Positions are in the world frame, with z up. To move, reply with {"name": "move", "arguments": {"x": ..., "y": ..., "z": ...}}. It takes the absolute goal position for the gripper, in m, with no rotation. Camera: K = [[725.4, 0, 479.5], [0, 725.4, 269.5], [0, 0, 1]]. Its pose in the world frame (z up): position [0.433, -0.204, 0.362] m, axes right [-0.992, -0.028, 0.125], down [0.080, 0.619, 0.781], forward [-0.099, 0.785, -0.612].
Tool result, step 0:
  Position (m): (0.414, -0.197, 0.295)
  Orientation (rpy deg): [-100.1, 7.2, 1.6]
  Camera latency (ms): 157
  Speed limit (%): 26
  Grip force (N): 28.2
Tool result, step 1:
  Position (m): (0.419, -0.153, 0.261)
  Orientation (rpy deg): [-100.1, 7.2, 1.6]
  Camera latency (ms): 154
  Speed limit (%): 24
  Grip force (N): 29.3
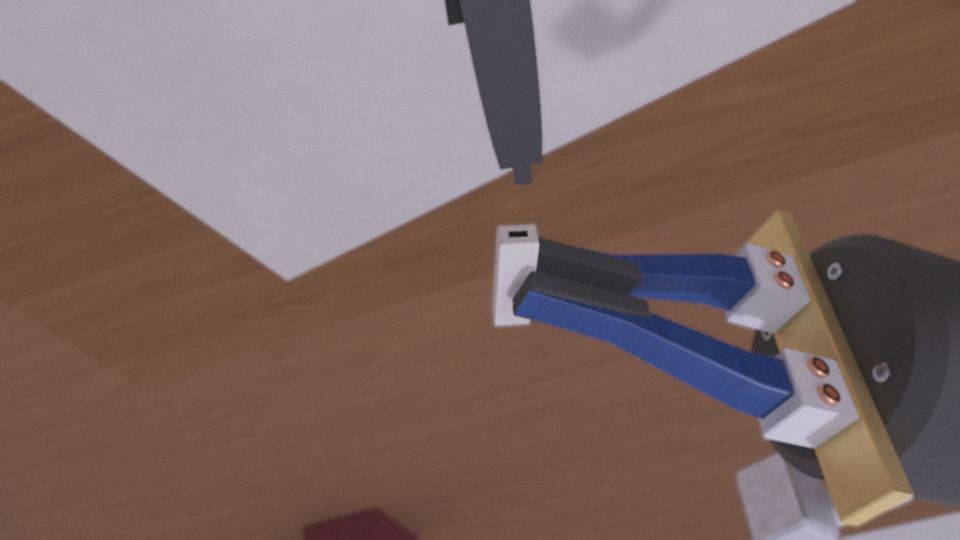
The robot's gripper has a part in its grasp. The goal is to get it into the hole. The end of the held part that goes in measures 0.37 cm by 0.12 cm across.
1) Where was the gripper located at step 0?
(0.414, -0.197, 0.295)

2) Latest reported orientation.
[-100.1, 7.2, 1.6]

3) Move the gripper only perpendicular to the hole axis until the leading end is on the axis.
{"name": "move", "arguments": {"x": 0.419, "y": -0.153, "z": 0.259}}
